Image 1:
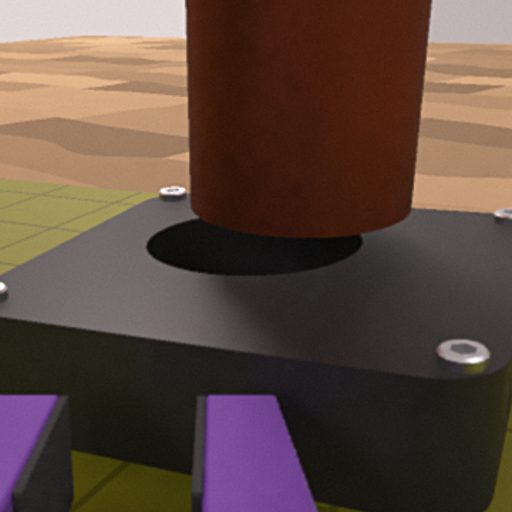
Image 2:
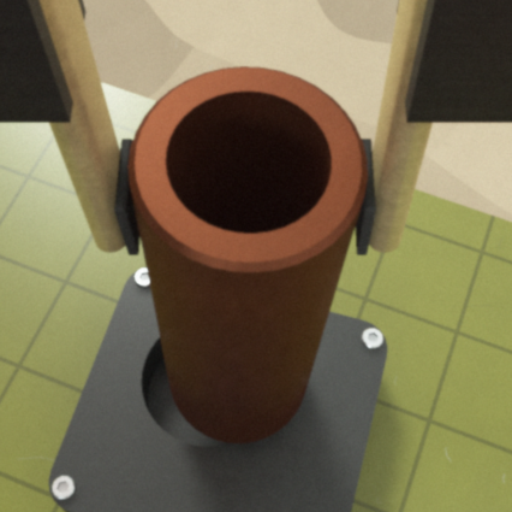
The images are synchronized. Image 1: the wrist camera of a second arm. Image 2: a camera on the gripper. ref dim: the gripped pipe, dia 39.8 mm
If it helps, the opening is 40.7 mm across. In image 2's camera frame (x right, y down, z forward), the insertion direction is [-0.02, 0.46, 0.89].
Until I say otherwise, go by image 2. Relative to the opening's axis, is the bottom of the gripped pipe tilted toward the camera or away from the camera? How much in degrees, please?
Away, 2°
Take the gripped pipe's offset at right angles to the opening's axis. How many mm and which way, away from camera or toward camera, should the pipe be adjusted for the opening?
2 mm away from the camera.
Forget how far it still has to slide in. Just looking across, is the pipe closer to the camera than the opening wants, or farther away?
closer
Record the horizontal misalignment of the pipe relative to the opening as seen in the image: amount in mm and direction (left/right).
8 mm right
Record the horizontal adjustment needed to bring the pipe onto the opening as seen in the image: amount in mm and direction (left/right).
8 mm left
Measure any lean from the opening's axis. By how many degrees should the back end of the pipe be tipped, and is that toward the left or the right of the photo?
2°, toward the left.
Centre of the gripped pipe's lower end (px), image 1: (299, 203)
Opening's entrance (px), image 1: (253, 240)
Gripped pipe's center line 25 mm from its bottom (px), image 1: (304, 57)
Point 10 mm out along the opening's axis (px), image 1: (252, 187)
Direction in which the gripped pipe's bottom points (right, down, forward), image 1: [0.01, 0.90, 0.44]
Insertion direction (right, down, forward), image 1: [0.04, 0.91, 0.41]
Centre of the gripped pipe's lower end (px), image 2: (238, 374)
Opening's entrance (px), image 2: (210, 378)
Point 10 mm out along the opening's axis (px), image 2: (208, 366)
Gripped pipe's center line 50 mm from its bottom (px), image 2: (241, 310)
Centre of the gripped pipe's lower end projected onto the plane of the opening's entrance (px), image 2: (239, 382)
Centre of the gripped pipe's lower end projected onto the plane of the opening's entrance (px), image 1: (299, 242)
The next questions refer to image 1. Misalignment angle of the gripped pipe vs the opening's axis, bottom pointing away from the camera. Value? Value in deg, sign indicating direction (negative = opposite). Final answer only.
1
